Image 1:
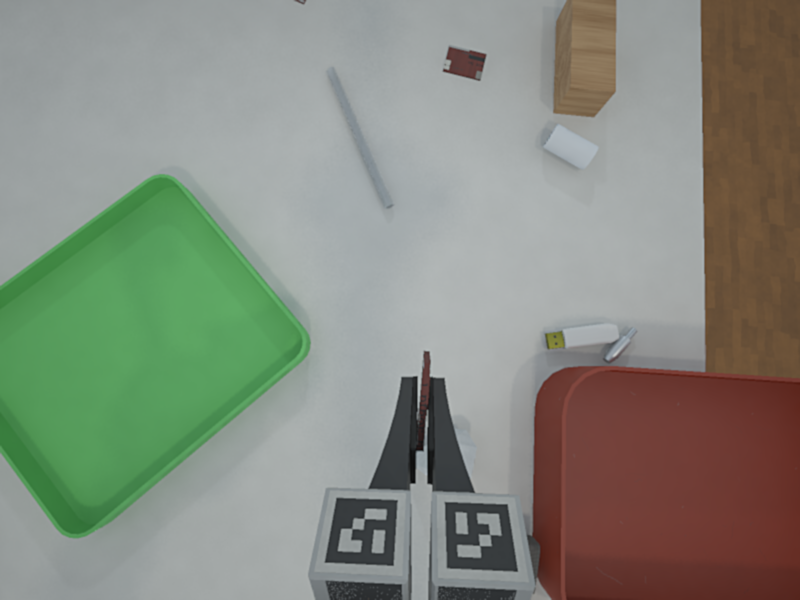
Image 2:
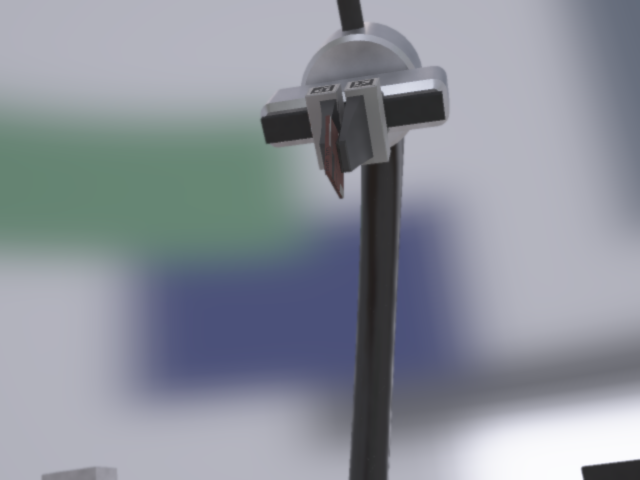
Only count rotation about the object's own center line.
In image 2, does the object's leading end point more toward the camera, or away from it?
toward
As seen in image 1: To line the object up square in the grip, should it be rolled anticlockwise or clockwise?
anticlockwise
